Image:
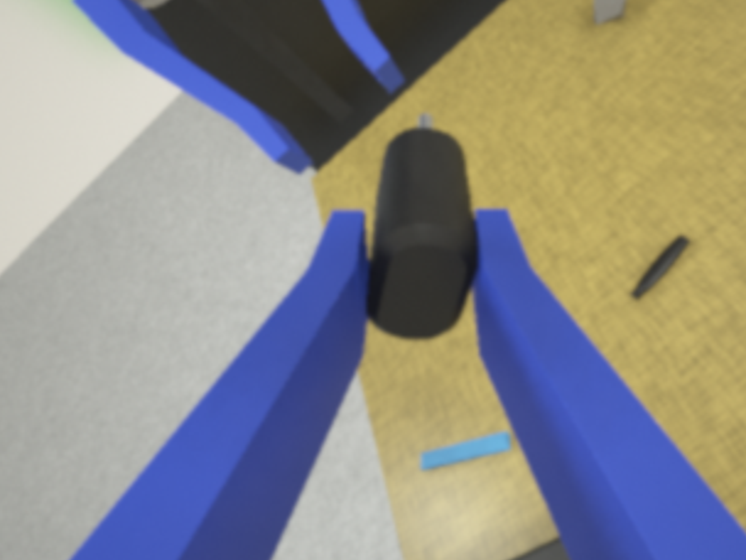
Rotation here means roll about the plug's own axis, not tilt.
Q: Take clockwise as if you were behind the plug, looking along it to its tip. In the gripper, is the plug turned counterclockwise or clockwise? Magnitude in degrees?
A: clockwise, 13 deg

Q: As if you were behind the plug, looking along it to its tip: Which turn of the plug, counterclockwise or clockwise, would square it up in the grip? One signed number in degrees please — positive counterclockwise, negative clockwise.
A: 13

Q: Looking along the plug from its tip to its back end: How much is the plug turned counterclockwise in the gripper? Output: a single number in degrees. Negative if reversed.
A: 13

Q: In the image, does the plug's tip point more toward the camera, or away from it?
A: away
